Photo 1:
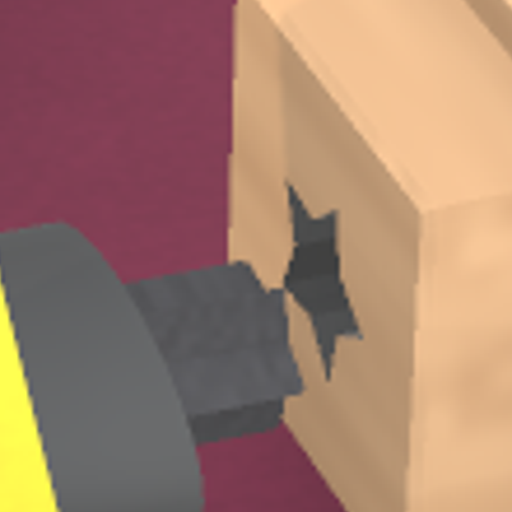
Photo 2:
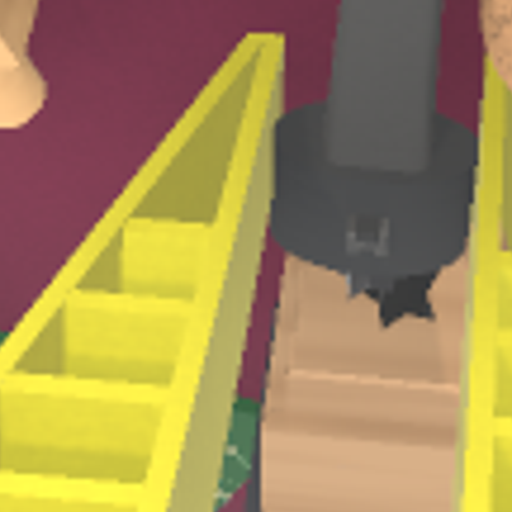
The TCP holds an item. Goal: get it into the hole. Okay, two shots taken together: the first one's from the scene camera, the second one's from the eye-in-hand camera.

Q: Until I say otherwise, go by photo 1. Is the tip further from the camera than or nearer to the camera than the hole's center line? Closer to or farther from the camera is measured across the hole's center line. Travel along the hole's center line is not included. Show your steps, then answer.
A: Photo 1: tip at (273, 342), hole at (318, 278)
Photo 2: tip at (364, 270), hole at (400, 291)
Let g be the gap along the axis, d the offset away from photo 1's camera, and s the offset downward in photo 1
s ≈ 1.9 mm
In photo 1 it looks 2.1 mm out along the axis: 0.94 g + 0.34 d = 2.1
In photo 2 it looks -3.2 mm across the axis (right is positive): 0.81 d - 0.59 s = -3.2
Solving: g = 3.2 mm, d = -2.6 mm
Answer: Nearer

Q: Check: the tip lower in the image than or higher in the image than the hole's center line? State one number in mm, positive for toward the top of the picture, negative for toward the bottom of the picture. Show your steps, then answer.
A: Tip at (273, 342), hole at (318, 278)
Gap along the axis ≈ 3.1 mm
Pushed straight in, it lands at (354, 325)
Its miss has a component of 53.0 px toward the bottom of the picture
Scale that way ≈ 27.55 px/mm
Offset = 53.0 / 27.55 = 1.9 mm
Answer: -1.9

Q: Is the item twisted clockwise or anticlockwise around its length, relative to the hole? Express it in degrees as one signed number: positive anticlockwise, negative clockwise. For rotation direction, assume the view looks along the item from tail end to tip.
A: 0

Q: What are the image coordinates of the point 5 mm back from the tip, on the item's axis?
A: (143, 368)

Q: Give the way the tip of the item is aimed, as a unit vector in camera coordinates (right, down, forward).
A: [0.94, -0.17, 0.28]

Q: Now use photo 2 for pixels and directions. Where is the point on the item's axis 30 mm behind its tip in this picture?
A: (384, 69)

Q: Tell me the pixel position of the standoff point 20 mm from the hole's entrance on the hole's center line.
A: (411, 166)

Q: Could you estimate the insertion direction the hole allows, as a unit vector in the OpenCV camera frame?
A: [-0.07, 0.68, 0.73]

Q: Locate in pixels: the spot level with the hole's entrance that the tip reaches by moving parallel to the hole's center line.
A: (363, 288)

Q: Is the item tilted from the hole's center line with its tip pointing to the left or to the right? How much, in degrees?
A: Left, 1°
